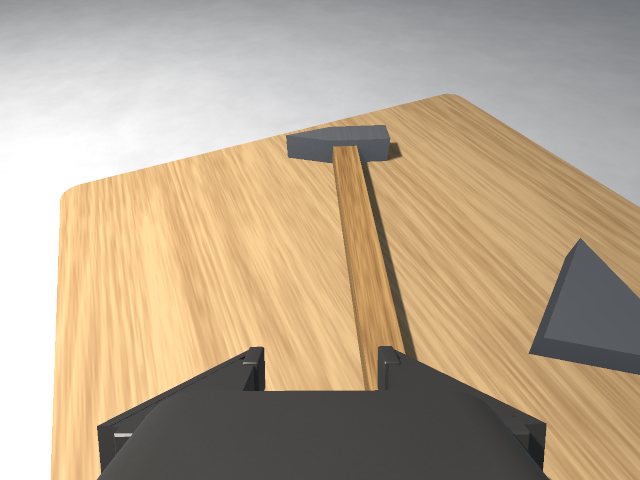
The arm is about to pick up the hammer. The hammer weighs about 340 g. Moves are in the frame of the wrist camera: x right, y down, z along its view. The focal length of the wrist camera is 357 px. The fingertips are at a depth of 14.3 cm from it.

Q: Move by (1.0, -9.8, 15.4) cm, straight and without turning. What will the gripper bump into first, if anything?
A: The hammer
